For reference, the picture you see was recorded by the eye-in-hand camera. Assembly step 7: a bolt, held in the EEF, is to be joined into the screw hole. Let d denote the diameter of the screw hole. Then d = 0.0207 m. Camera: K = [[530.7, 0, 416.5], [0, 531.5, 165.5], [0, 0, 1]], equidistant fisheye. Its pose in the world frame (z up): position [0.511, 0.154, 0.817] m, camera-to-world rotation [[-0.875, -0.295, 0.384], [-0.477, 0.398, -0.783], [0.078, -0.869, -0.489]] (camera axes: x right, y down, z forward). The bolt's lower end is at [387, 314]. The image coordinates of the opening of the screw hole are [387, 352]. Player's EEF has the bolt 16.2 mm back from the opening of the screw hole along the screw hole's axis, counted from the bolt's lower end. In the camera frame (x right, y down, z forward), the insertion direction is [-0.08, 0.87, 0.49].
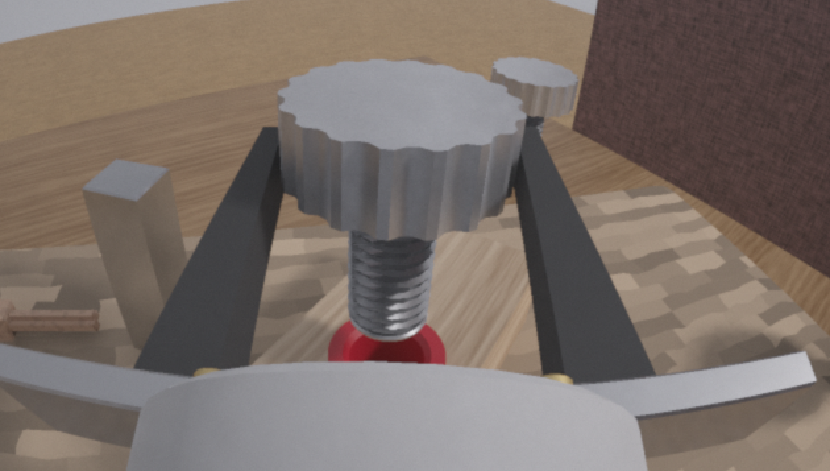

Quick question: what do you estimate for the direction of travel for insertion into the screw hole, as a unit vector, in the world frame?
[0.00, 0.00, -1.00]

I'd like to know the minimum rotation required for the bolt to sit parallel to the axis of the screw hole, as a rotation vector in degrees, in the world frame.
[-1, -1, 0]

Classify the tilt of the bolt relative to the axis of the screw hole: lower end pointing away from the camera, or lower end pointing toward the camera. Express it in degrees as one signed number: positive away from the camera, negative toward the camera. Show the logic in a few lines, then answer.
If it were straight, the bolt would be seen about 44° from end-on
It's seen about 46° from end-on
Its tail end leans 46 - 44 = 2° away from the camera, so its lower end points toward the camera
So: -2

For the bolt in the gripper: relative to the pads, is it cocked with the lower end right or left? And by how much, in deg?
Left, 5°

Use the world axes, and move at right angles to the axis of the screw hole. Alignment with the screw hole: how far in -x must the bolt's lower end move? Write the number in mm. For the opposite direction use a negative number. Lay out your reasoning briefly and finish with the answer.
Move right ≈ 0.5 mm, along [-0.88, -0.48, 0.00]
Move away from the camera ≈ 1.4 mm, along [0.48, -0.88, 0.00]
x: 0.5 × -0.88 + 1.4 × 0.48 = 0.2 mm
So: -0.2

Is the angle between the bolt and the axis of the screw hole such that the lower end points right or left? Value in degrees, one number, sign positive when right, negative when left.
0

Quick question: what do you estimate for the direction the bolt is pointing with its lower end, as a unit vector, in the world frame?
[-0.01, 0.02, -1.00]

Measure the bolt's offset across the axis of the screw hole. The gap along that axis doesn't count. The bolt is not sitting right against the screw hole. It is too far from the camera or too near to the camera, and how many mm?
Too near to the camera, by 1.4 mm.
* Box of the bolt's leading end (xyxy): [351, 291, 423, 341]
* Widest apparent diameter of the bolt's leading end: 73 px
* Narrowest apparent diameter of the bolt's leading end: 50 px
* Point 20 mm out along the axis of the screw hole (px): [390, 300]
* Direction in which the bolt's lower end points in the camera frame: [-0.08, 0.88, 0.47]
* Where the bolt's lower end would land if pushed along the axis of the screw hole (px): [385, 356]
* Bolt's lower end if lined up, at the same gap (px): [389, 311]
